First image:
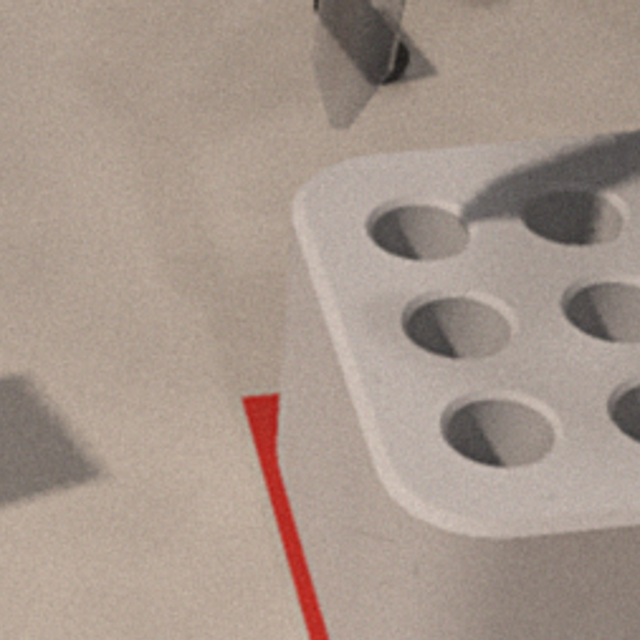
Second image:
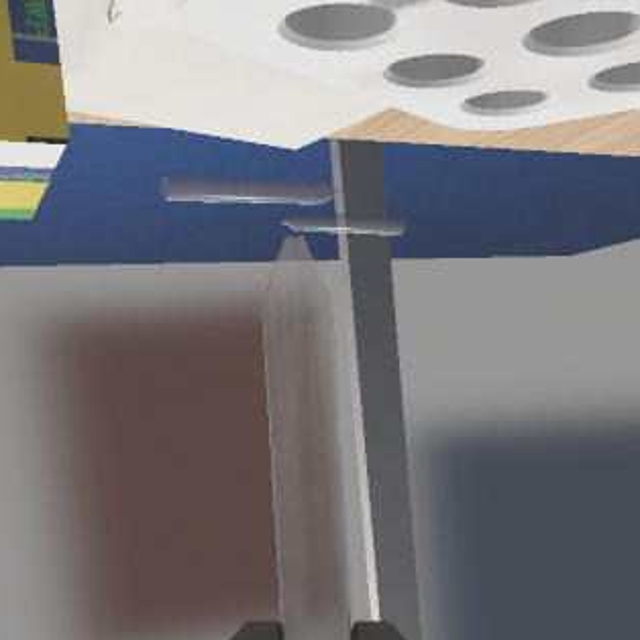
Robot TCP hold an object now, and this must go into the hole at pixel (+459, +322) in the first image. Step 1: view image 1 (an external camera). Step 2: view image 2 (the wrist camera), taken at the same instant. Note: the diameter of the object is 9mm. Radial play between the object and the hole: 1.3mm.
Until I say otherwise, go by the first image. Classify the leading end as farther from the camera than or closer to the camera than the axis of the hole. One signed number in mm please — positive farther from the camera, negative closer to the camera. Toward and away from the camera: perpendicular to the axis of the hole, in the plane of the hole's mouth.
8.4
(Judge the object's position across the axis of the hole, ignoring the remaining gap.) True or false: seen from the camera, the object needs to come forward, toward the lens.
True
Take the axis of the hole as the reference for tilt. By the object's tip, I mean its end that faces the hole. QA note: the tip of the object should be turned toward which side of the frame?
Right
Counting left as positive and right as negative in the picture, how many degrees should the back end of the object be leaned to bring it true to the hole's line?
5.1°
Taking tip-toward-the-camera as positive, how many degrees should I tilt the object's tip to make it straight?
-3.3 degrees
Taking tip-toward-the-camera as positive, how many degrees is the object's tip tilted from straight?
3.3 degrees
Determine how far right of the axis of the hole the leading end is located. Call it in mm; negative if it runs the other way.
-15.4
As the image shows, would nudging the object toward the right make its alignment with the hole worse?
No
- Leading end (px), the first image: (339, 125)
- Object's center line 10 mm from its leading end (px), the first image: (354, 44)
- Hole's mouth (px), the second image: (436, 72)
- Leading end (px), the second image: (293, 237)
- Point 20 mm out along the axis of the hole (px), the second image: (432, 241)
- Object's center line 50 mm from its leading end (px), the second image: (316, 627)
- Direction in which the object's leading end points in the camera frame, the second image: [-0.06, -0.99, -0.08]
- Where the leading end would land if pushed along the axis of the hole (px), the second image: (292, 69)
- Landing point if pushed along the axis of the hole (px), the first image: (328, 268)
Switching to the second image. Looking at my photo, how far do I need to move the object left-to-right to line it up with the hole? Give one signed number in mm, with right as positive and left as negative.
+17.4 mm
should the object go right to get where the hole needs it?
yes
